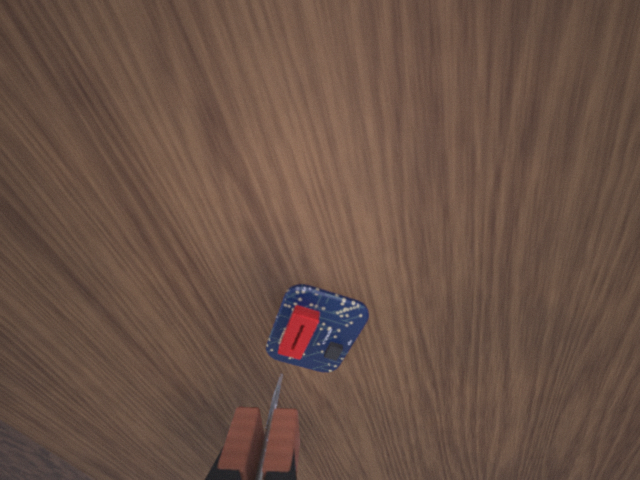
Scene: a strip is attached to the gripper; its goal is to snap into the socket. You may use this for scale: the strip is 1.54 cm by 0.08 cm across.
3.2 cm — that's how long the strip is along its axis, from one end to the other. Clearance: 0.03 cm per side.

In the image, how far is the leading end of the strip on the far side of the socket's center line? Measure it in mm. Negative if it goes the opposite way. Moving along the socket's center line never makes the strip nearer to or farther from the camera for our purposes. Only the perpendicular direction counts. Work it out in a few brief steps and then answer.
Tip at [277, 386], socket at [297, 338]
Gap along the axis ≈ 16.3 mm
Pushed straight in, it lands at [285, 347]
Its miss has a component of 10.9 px farther from the camera
Scale that way ≈ 1.65 px/mm
Offset = 10.9 / 1.65 = 6.6 mm
So: 6.6
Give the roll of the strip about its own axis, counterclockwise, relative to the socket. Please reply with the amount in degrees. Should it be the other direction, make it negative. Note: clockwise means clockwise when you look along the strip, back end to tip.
3
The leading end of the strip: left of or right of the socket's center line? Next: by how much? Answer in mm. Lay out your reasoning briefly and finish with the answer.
Tip at [277, 386], socket at [297, 338]
Gap along the axis ≈ 16.3 mm
Pushed straight in, it lands at [285, 347]
Its miss has a component of 10.1 px left
Scale that way ≈ 2.43 px/mm
Offset = 10.1 / 2.43 = 4.2 mm
So: Left, 4.2 mm
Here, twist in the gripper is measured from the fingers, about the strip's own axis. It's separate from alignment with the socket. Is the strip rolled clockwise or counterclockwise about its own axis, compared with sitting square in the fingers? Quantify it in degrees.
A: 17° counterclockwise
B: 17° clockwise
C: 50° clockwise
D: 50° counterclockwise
B
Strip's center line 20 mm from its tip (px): [262, 456]
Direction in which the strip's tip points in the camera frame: [0.06, -0.46, 0.89]
